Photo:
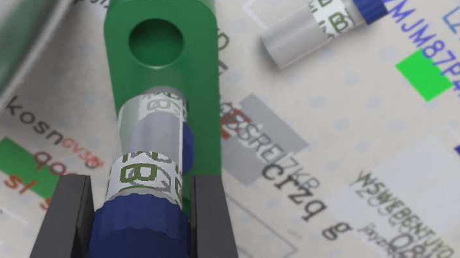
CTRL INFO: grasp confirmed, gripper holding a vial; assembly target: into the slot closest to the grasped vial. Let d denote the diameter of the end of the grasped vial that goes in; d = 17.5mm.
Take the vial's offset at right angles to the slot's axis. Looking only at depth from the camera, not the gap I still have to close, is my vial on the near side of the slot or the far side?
It's on the near side.
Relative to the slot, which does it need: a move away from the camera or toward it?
away
